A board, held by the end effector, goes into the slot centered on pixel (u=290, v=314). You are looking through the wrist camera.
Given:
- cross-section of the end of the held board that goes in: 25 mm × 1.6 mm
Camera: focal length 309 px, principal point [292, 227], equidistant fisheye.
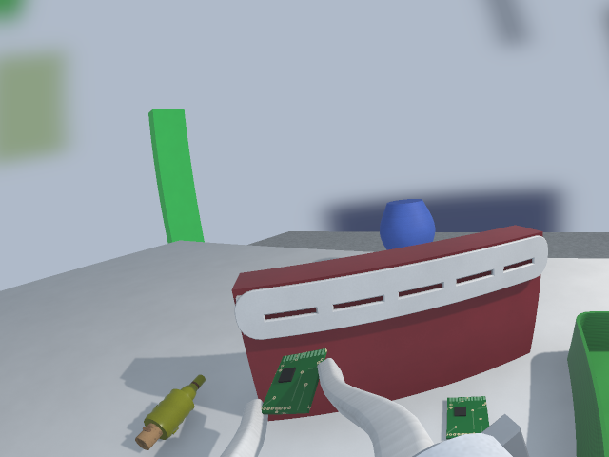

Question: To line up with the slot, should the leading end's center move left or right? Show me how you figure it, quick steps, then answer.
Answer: Leading end at [304, 353], slot at [290, 314]
Gap along the axis ≈ 13.6 mm
Pushed straight in, it lands at [302, 339]
Its miss has a component of 10.2 px right
Scale that way ≈ 1.95 px/mm
Offset = 10.2 / 1.95 = 5.2 mm
Answer: Left
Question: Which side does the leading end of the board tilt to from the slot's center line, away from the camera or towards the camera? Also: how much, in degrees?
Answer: Towards, 19 deg
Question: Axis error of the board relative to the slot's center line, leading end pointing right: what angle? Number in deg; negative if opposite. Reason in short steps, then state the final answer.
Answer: Leading end at [304, 353]
30 mm back along its center line: [285, 404]
If it were straight, that would be at [308, 391]
The difference has a component of 24.3 px left
At about 2.44 px/mm, that's 24.3 / 2.44 = 10.0 mm
Its rear end leans asin(10.0 / 30) = 19° that way, so its leading end points right
Answer: 19
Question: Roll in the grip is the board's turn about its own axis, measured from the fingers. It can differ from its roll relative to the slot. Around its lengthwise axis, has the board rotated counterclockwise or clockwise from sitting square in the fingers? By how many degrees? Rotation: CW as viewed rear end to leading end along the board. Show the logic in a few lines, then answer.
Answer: Across its leading end, its midline runs from [283, 356] to [326, 348]
Square in the fingers, that would run from [284, 357] to [326, 348]
So it's rolled about 1° clockwise
Answer: Clockwise, 1 deg
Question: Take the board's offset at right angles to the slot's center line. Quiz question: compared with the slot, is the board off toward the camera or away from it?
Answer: Away from it
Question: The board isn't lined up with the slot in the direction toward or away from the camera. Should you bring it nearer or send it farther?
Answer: Nearer
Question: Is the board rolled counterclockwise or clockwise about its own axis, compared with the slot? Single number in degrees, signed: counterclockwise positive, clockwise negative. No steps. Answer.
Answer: 22
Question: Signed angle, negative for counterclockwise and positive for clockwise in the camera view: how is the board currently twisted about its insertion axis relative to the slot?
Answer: -22°
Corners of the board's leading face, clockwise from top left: [283, 355], [325, 347], [327, 350], [284, 357]
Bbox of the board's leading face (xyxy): [283, 347, 327, 357]
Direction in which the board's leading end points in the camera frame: [0.28, -0.46, 0.84]
